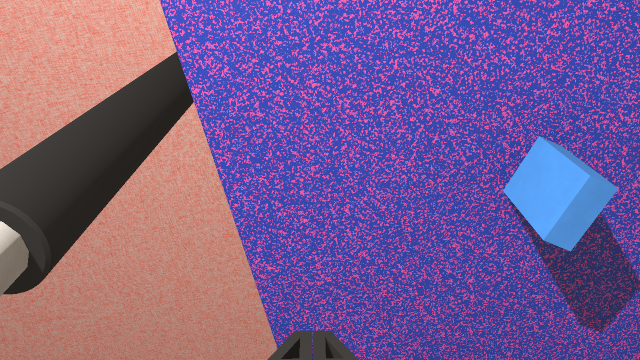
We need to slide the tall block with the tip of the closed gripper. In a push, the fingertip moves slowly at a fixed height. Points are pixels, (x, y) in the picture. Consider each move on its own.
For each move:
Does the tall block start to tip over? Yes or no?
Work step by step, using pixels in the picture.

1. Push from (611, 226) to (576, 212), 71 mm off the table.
Center of mass: (553, 189)
The push is 71 mm up, and the edge of the base is 11 mm past the center of mass.
Tipping takes table friction over about 0.2, and most tables have more.
Answer: Yes

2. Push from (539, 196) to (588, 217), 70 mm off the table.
Center of mass: (553, 189)
The push is 70 mm up, and the edge of the base is 11 mm past the center of mass.
Tipping takes table friction over about 0.2, and most tables have more.
Answer: Yes
